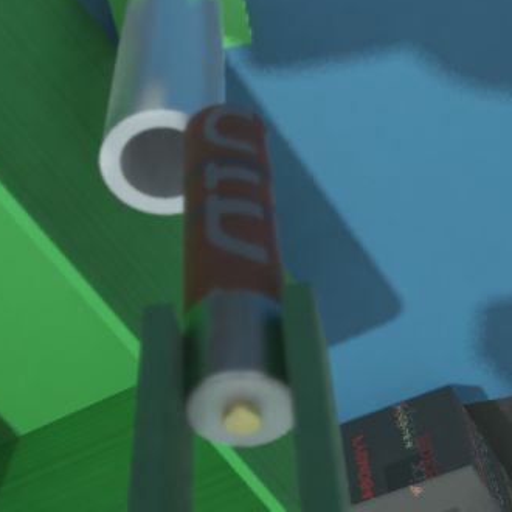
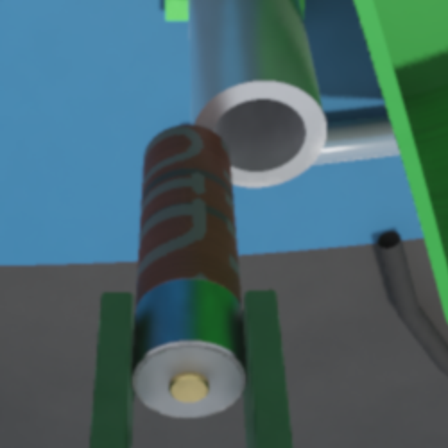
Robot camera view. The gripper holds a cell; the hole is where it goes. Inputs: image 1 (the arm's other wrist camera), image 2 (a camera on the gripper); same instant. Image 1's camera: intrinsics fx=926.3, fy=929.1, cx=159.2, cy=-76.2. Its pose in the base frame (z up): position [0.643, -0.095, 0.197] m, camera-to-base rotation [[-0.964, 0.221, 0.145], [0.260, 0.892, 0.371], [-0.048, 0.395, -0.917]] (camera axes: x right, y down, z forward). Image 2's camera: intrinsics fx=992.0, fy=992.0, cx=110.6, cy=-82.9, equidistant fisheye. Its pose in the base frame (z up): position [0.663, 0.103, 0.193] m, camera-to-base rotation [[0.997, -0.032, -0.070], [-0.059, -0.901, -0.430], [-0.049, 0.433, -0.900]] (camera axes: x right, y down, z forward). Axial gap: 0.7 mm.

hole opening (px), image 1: (163,163)
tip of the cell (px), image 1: (224,135)
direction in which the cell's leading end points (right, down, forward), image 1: [0.02, -0.48, 0.88]
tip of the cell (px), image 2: (186,159)
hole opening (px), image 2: (259,136)
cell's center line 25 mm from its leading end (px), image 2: (188,256)
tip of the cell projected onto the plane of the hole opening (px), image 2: (186,156)
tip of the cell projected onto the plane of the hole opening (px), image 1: (224,132)
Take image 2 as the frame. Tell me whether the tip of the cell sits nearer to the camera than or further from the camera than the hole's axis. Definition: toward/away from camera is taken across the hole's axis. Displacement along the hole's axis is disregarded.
further
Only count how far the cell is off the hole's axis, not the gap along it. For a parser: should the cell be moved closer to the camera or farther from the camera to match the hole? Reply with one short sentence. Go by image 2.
It should be moved closer to the camera.
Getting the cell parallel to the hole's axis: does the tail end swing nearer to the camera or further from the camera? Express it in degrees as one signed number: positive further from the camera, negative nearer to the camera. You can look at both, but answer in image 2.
5
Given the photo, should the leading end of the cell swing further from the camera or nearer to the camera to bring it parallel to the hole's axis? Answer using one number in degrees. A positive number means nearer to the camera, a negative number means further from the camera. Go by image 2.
5
